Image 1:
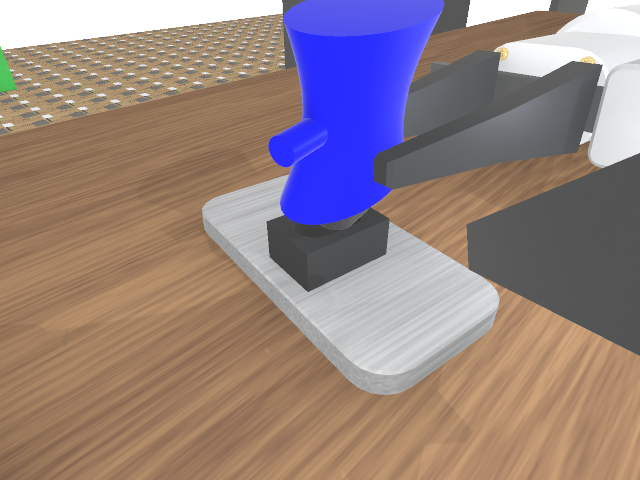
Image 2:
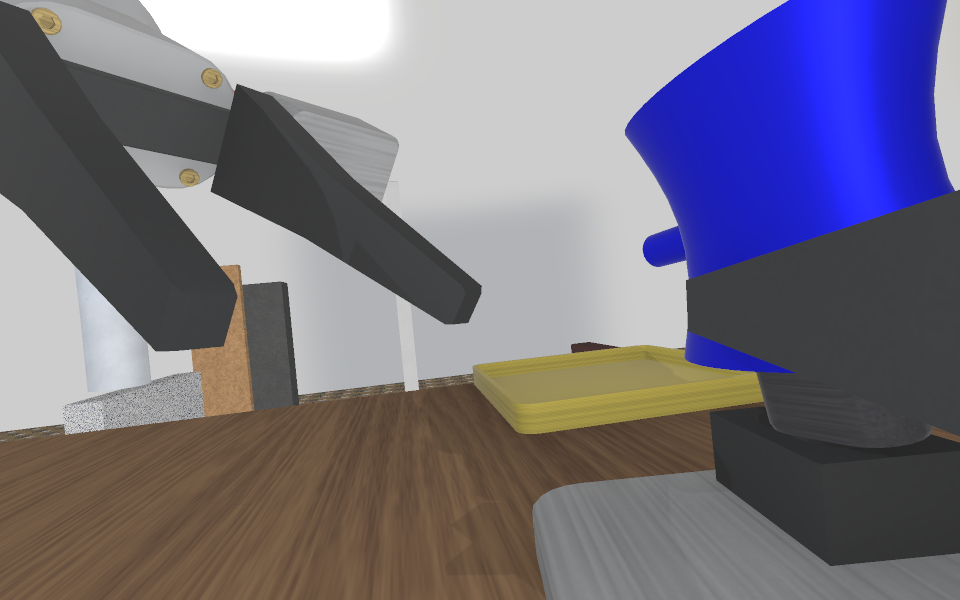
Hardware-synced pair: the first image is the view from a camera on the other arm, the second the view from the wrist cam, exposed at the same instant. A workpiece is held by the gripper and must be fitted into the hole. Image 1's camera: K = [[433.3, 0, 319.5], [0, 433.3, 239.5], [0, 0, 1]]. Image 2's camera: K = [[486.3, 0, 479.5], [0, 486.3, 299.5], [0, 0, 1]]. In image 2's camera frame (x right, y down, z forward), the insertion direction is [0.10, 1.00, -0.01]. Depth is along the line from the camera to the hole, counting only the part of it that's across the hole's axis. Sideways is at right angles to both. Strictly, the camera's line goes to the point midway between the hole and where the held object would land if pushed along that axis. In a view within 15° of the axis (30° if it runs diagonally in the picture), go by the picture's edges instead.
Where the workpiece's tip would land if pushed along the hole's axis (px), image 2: (844, 436)
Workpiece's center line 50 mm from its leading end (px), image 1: (366, 47)

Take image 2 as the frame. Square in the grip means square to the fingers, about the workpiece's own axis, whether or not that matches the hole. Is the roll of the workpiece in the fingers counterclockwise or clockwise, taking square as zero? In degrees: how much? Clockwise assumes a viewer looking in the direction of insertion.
Counterclockwise, 18 deg

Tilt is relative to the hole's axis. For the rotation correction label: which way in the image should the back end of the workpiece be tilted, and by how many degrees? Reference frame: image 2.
Right, 8°

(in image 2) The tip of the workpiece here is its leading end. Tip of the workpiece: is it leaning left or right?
Right.
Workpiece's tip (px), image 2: (843, 427)
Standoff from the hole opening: 1 mm
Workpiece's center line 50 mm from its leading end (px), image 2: (760, 121)

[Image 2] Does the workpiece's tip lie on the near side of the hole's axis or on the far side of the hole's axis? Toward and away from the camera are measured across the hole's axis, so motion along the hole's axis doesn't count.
Near side

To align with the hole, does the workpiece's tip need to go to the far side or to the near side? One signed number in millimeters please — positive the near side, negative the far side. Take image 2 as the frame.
-5

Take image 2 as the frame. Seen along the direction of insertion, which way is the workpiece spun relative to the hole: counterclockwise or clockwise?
It's spun counterclockwise.

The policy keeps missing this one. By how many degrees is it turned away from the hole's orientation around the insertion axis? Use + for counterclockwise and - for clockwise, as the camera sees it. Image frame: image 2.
18°
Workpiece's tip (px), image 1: (343, 210)
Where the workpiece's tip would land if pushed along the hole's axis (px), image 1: (343, 214)
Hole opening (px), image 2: (818, 426)
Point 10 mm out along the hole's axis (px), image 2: (812, 367)
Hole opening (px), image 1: (328, 220)
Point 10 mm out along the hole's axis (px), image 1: (328, 191)
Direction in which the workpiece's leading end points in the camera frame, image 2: [0.25, 0.97, -0.02]
